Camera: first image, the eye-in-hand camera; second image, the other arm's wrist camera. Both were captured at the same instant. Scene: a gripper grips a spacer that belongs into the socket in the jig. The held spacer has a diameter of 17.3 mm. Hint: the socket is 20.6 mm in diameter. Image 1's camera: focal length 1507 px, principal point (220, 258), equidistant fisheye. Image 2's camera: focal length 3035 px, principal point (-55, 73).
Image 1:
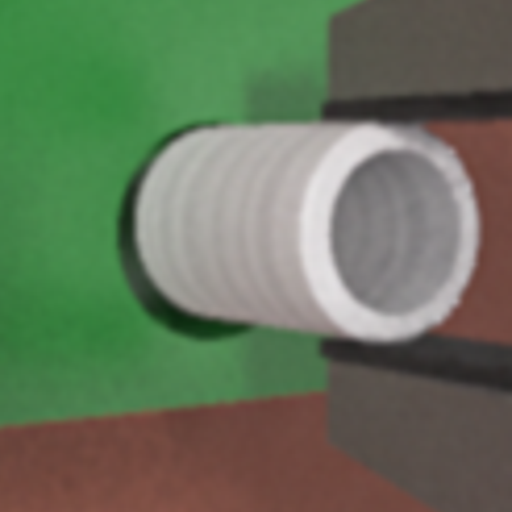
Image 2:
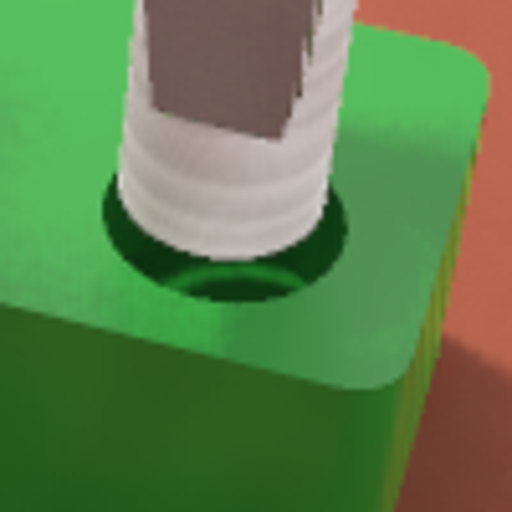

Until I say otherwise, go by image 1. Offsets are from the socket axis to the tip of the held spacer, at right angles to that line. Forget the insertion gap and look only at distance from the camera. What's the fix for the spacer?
Move it away from the camera.
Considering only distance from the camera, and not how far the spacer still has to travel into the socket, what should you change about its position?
Move it farther from the camera
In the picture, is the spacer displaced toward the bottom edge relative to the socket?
No
